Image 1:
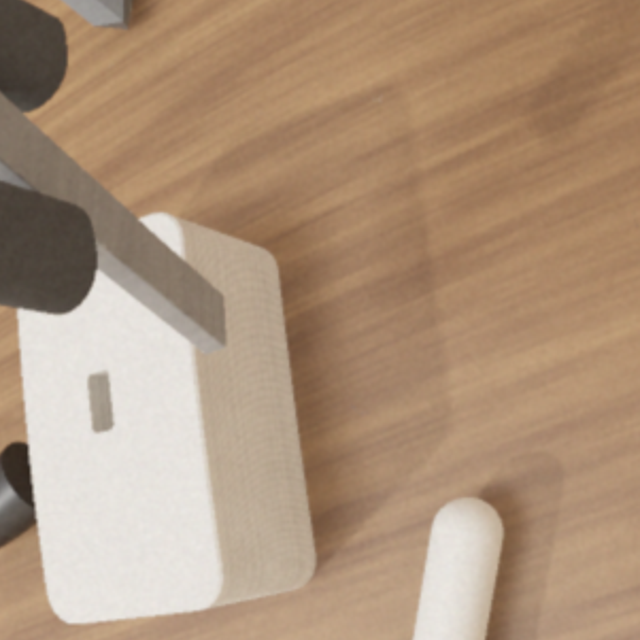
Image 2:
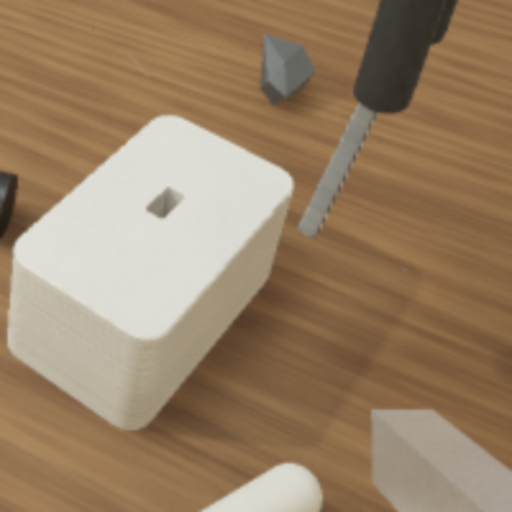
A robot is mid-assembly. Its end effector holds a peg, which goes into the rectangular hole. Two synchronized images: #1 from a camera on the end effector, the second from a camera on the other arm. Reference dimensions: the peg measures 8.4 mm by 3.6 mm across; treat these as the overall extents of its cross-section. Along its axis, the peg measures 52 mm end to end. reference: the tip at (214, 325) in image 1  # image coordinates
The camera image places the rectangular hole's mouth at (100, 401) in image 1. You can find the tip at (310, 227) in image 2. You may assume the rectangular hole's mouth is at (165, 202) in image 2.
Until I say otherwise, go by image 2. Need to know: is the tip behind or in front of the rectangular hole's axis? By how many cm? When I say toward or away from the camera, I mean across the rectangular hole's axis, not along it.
0.60 cm in front
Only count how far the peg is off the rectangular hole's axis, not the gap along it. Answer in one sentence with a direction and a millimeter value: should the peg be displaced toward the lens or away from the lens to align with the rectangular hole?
It should be displaced 6.0 mm away from the lens.
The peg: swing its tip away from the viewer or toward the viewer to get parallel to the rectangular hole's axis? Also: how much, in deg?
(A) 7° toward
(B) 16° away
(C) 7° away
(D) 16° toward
B
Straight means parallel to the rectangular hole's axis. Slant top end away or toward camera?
toward
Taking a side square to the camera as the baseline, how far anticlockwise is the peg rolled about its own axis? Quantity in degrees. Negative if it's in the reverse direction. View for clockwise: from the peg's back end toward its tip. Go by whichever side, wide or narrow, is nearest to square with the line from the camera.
-3
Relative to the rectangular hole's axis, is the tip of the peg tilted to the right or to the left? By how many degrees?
9° left
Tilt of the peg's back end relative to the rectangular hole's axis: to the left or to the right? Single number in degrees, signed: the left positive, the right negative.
-9
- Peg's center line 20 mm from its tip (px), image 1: (129, 253)
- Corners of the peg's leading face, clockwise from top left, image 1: (202, 303), (225, 294), (227, 347), (204, 356)
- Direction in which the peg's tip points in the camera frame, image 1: [0.28, 0.31, 0.91]
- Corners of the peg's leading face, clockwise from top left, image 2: (306, 215), (323, 224), (313, 239), (296, 230)
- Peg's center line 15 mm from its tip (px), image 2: (341, 163)
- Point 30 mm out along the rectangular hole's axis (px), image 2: (186, 92)
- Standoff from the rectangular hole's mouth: 0.95 cm
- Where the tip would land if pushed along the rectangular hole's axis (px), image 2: (299, 260)
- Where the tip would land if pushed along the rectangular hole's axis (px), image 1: (252, 333)
